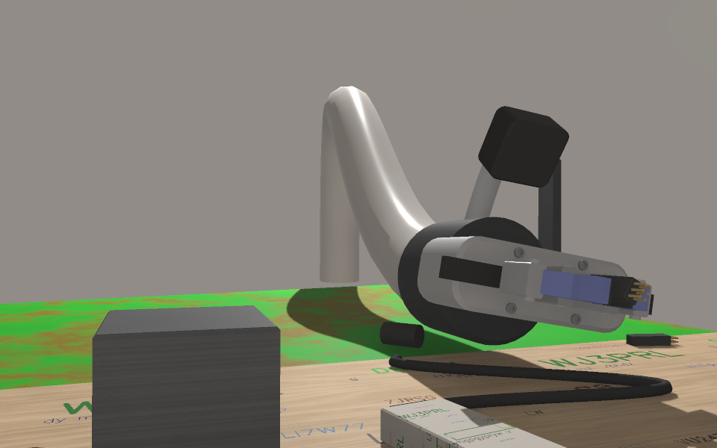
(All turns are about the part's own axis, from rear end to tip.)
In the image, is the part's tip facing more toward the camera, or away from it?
Toward
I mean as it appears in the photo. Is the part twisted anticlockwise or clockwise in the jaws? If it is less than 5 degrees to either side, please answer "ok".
Clockwise
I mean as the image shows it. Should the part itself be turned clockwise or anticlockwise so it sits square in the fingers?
Anticlockwise
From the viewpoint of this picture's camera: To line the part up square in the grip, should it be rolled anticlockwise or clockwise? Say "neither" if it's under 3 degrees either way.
Anticlockwise
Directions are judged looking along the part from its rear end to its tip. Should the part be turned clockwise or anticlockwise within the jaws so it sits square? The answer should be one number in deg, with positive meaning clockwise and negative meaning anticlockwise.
21
